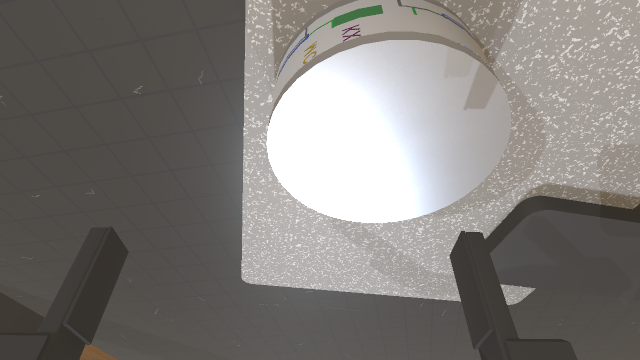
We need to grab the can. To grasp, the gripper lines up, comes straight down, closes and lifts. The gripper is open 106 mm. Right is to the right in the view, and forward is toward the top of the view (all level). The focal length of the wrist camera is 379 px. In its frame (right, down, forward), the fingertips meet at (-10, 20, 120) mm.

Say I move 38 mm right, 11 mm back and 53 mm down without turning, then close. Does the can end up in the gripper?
Yes.

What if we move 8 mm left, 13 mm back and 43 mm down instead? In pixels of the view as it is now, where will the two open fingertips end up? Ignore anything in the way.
(152, 172) and (404, 175)

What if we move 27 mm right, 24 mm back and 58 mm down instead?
(244, 165) and (470, 167)

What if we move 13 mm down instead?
(134, 208) and (446, 211)

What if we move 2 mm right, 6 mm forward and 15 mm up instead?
(101, 270) and (480, 275)

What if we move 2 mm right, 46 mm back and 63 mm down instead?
(202, 188) and (406, 190)

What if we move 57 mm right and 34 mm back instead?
(302, 290) and (580, 293)
